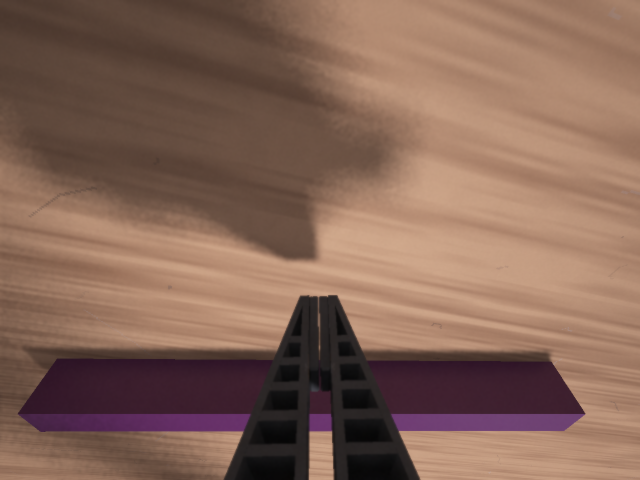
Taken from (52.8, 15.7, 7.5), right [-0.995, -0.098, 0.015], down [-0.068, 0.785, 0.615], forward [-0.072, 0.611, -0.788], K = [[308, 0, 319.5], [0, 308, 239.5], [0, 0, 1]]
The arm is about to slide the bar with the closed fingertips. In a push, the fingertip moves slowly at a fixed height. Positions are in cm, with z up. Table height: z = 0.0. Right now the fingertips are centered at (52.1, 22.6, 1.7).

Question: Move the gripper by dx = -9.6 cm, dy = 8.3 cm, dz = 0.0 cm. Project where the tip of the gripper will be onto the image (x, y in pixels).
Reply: (504, 432)

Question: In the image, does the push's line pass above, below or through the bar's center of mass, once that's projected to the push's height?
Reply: Above it

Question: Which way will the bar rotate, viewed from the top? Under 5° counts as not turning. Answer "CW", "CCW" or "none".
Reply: CW

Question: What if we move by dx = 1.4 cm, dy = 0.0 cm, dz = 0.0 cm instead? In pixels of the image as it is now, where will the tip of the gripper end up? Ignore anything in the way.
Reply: (267, 304)

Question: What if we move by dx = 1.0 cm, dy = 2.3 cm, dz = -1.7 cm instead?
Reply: (284, 311)

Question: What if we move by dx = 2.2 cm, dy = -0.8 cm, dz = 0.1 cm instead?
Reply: (240, 285)

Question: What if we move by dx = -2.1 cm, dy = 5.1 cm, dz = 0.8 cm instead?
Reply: (361, 416)

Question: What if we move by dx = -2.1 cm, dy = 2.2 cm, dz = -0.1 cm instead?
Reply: (375, 350)

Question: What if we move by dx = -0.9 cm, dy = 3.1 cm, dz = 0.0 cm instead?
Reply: (334, 366)

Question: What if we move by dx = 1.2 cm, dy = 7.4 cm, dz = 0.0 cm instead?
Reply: (274, 418)
